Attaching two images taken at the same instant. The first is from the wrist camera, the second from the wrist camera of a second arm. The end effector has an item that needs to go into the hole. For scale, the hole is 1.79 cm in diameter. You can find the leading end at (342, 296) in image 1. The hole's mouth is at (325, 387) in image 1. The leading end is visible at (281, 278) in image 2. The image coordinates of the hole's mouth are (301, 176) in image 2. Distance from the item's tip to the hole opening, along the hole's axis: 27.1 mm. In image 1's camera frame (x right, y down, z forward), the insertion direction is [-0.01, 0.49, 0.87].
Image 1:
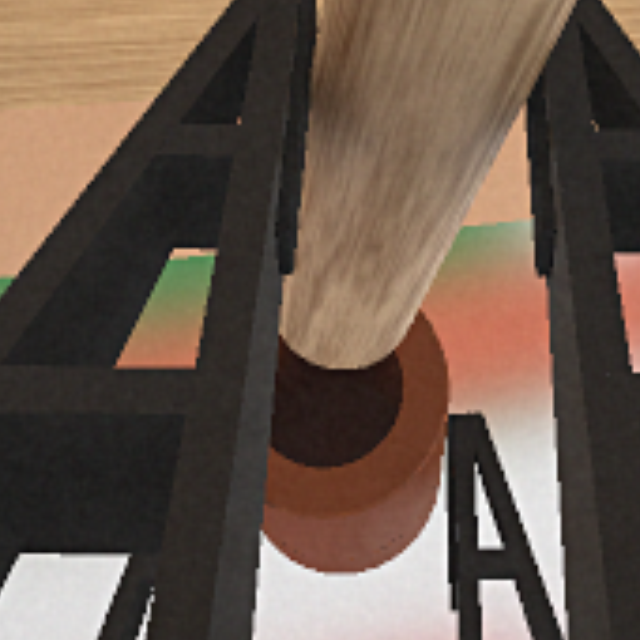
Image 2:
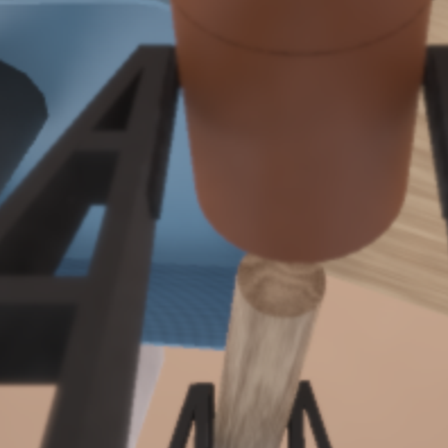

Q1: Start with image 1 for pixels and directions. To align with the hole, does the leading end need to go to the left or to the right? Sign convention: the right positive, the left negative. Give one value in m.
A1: -0.003

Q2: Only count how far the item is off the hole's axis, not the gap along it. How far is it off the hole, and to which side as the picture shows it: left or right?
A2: 3 mm to the right

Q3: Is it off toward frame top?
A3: Yes

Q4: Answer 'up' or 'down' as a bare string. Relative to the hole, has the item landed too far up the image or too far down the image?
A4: up

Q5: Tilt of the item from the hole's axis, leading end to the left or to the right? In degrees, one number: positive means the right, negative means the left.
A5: -8

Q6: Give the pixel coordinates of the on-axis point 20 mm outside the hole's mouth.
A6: (315, 340)

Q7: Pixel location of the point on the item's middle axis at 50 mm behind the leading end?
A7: (417, 77)

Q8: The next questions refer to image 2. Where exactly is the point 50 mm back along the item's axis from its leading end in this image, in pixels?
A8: (250, 421)

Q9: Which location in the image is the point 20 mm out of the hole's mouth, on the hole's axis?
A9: (301, 264)

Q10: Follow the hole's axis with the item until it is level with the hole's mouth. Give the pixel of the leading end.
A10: (278, 164)

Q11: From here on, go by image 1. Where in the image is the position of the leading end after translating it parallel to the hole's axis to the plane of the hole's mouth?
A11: (352, 366)

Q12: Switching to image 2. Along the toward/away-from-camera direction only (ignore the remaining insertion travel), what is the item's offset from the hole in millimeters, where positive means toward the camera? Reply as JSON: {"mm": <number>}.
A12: {"mm": -2}

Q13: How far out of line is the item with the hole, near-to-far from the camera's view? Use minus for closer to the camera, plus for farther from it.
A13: +2 mm
